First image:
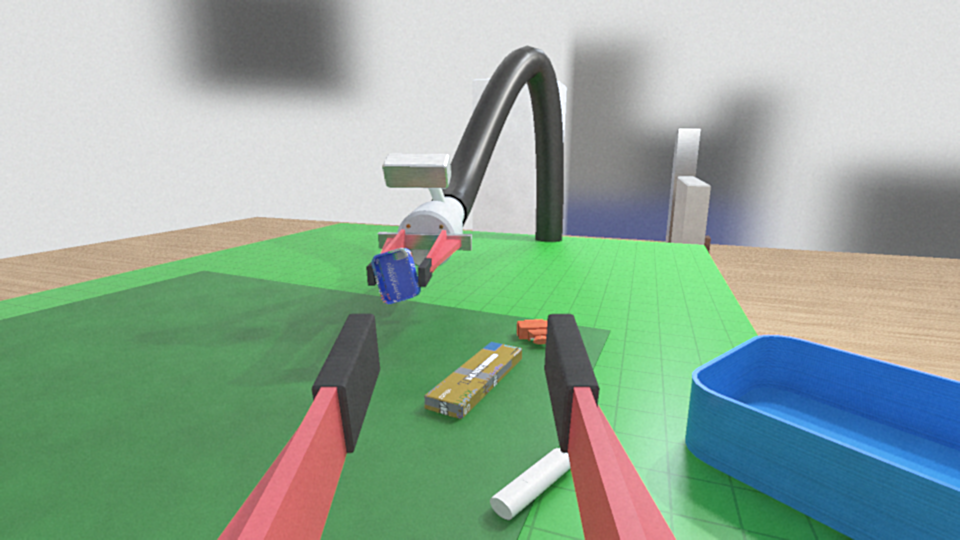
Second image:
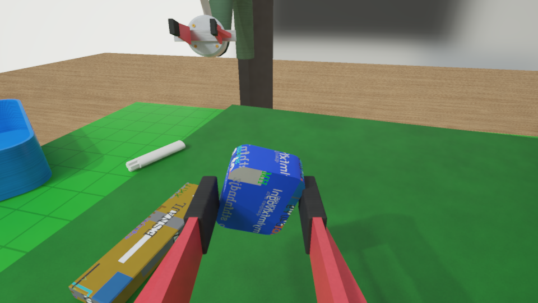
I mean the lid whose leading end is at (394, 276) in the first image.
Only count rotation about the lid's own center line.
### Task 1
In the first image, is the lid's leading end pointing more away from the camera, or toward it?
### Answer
toward
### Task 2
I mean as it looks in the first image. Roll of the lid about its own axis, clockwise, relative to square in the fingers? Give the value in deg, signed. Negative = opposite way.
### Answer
-17.2
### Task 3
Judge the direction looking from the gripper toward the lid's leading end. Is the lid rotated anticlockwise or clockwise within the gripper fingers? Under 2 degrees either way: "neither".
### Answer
clockwise
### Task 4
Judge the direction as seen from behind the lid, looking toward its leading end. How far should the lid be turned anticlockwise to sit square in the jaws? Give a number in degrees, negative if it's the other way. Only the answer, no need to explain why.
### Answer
17.2
